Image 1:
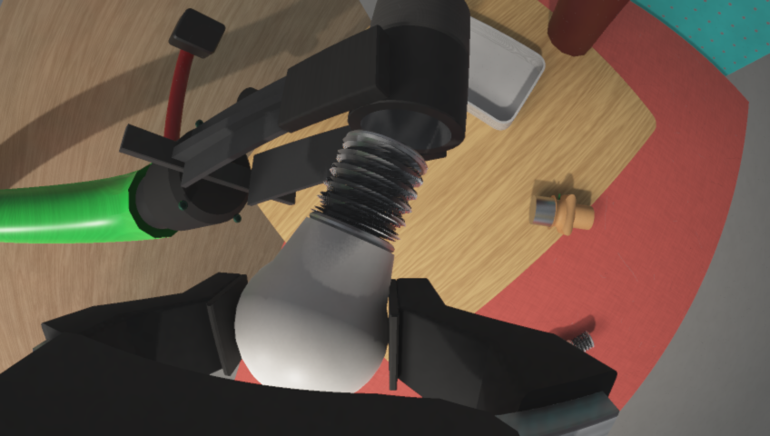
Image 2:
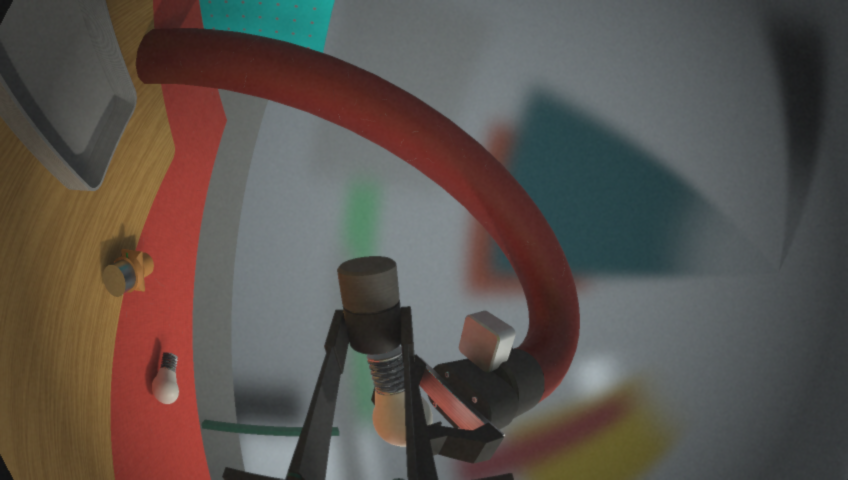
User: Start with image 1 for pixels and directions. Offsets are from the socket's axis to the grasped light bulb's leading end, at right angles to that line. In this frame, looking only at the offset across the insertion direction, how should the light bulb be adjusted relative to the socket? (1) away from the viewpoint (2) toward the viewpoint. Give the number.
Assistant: 1
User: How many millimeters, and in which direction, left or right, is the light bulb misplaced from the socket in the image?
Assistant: 4.4 mm, left
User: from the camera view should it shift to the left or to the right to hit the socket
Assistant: to the right
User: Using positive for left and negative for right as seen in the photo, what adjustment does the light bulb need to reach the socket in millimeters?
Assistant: -4.4 mm
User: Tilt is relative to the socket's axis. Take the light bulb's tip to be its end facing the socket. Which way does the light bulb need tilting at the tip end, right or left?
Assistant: Left
